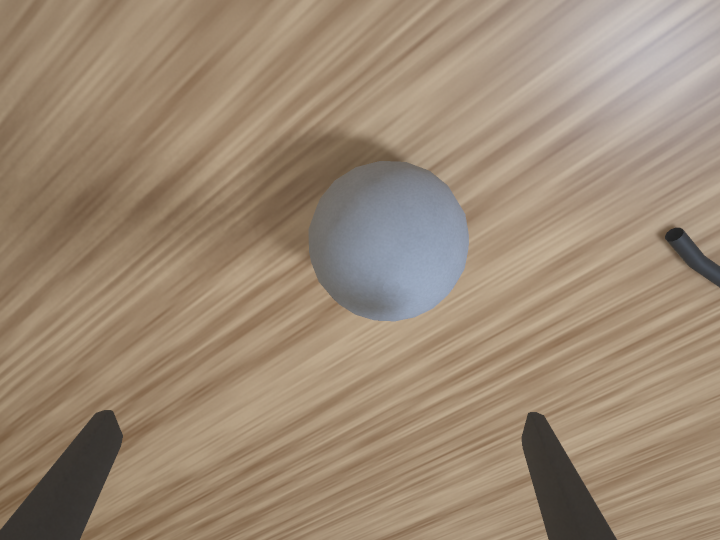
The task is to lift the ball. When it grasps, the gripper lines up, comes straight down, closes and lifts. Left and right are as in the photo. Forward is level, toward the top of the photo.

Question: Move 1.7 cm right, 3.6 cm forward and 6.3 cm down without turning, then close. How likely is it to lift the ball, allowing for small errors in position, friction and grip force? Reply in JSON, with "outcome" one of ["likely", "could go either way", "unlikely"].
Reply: {"outcome": "unlikely"}

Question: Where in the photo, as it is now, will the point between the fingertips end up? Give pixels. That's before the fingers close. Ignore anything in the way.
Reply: (387, 173)

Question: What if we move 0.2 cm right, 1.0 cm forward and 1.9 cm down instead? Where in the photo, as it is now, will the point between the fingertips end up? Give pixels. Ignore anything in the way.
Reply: (330, 337)
